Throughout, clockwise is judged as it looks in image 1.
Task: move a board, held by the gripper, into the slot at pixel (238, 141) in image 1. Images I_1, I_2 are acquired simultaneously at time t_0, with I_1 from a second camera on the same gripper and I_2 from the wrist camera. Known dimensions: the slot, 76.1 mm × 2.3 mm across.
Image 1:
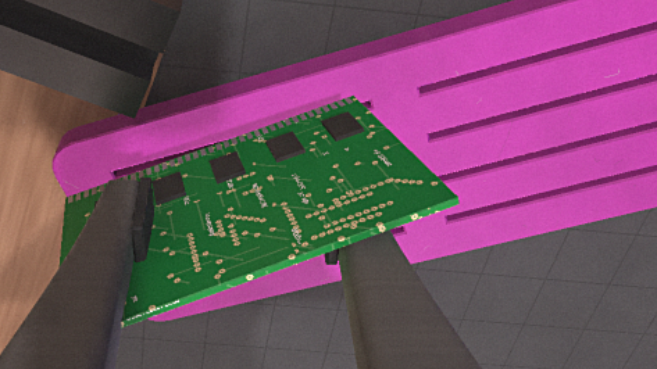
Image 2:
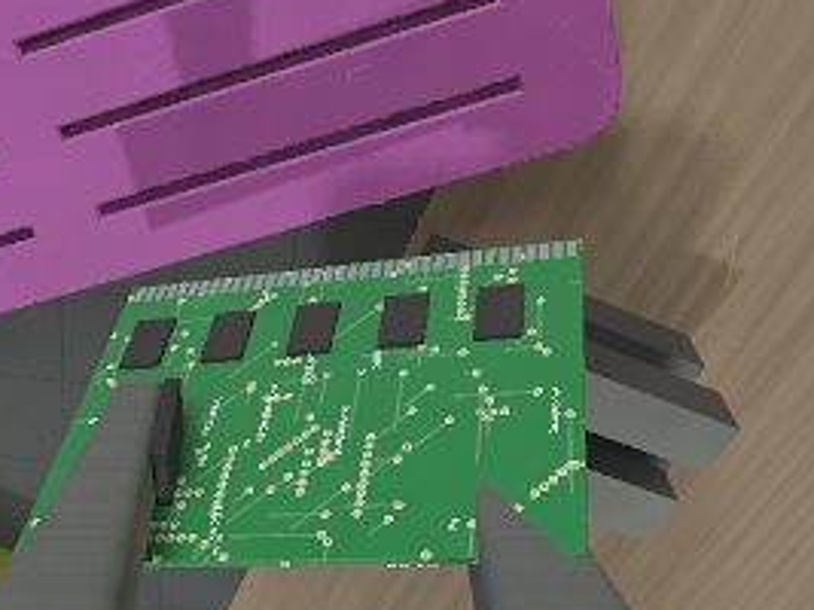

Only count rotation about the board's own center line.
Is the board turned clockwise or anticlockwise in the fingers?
Anticlockwise
